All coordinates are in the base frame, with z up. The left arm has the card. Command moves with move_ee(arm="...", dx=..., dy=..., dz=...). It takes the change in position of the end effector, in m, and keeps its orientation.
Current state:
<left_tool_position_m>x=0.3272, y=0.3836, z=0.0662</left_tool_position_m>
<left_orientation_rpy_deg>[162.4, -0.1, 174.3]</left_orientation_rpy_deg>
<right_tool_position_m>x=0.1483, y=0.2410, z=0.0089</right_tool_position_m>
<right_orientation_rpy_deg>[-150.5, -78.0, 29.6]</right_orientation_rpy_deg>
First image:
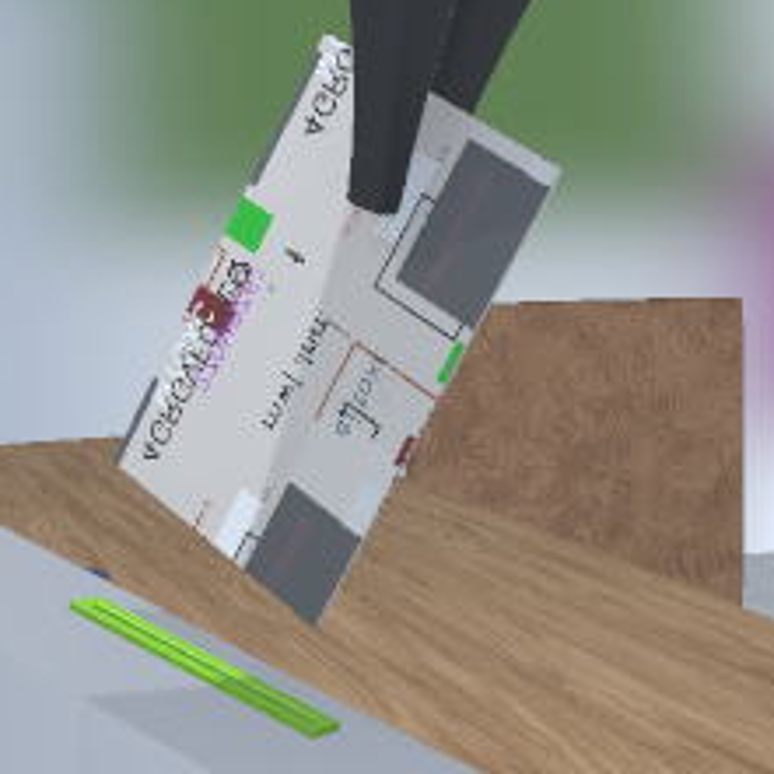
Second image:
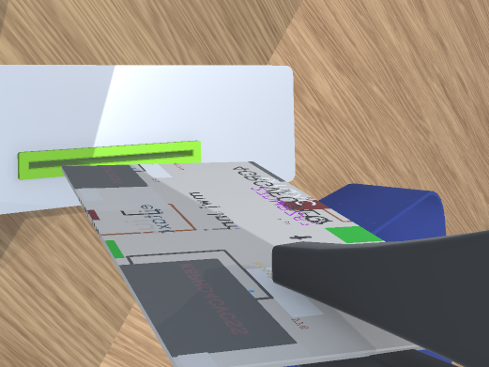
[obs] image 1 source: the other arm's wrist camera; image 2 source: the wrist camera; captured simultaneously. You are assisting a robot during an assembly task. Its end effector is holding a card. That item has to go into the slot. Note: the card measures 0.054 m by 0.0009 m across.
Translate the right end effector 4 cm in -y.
move_ee(arm="right", dx=0.0000, dy=-0.0400, dz=0.0000)
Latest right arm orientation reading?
[-150.5, -78.0, 29.6]
